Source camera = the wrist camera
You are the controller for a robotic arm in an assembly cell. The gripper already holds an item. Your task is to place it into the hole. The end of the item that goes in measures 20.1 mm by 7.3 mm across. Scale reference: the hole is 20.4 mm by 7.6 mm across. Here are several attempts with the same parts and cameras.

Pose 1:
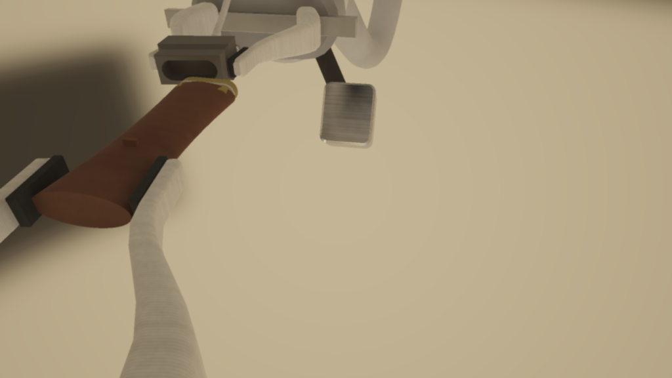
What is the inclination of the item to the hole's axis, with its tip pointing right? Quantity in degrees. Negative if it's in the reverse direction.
8
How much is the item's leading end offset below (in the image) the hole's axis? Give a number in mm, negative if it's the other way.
3.0
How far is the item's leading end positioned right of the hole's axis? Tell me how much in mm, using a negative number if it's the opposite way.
9.8
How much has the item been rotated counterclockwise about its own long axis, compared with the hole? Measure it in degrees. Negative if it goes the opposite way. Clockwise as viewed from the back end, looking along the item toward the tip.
-2
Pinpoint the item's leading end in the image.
(211, 87)
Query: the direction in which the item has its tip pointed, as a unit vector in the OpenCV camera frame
[0.12, -0.57, 0.81]

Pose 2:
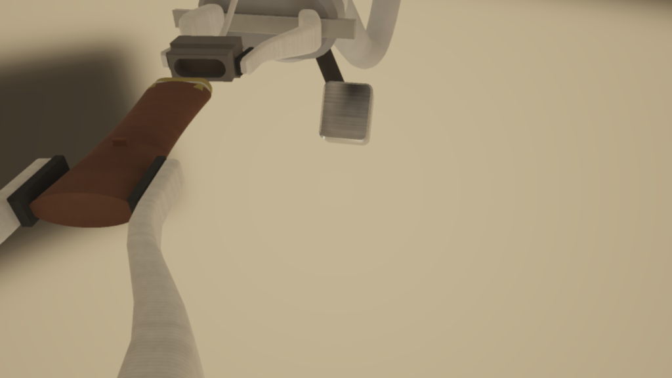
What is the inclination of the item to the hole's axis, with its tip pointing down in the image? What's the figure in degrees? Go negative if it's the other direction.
0
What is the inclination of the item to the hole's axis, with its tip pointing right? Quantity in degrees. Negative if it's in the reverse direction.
0
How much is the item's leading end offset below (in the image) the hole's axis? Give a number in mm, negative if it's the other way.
0.0
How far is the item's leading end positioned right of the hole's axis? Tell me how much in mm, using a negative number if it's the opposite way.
0.0
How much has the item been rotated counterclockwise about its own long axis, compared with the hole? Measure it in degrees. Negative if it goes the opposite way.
0
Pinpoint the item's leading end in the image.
(184, 87)
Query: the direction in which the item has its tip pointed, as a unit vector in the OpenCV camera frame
[-0.02, -0.57, 0.82]

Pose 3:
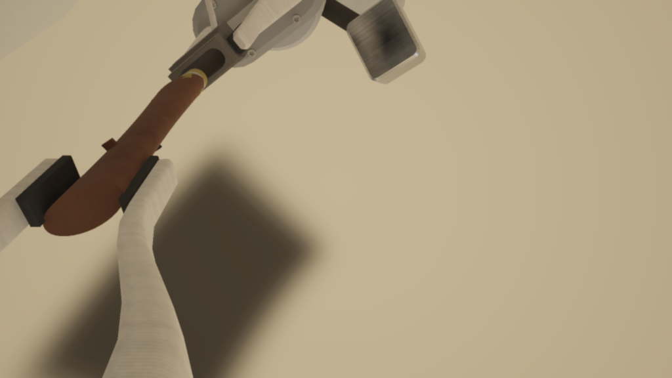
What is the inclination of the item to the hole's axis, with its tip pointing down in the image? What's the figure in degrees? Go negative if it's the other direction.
-3
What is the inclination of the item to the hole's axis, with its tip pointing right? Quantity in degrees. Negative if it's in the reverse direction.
4
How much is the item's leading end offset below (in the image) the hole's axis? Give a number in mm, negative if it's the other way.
3.8
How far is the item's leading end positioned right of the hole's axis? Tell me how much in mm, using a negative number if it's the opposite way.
-5.3
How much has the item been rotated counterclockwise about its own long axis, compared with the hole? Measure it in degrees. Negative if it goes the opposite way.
-4
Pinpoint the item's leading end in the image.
(183, 87)
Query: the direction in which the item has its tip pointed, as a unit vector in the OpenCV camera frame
[-0.02, -0.57, 0.82]
